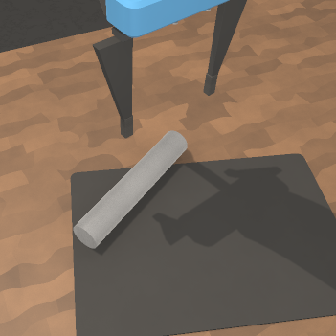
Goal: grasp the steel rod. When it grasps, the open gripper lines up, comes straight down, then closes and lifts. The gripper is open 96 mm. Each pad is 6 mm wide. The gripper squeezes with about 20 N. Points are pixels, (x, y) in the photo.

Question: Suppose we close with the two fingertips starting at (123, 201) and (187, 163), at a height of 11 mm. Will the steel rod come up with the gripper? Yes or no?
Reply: No
